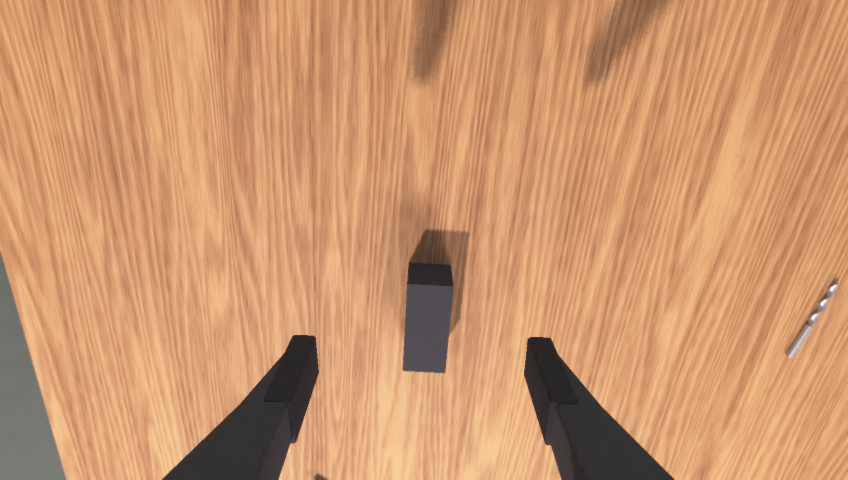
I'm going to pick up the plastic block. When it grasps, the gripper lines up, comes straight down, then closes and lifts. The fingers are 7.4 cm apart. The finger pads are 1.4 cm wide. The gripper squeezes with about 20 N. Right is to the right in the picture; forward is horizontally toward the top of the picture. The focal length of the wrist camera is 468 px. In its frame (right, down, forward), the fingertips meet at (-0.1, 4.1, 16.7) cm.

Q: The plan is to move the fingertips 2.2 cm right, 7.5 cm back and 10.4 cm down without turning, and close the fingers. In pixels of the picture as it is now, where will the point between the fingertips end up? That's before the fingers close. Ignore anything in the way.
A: (458, 353)

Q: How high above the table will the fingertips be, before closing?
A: 0.9 cm

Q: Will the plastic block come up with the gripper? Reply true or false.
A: true

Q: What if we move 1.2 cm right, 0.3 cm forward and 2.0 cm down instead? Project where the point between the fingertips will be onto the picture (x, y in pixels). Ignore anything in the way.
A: (451, 318)

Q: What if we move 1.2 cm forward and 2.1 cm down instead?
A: (421, 297)

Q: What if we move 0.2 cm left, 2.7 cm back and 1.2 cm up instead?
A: (416, 440)
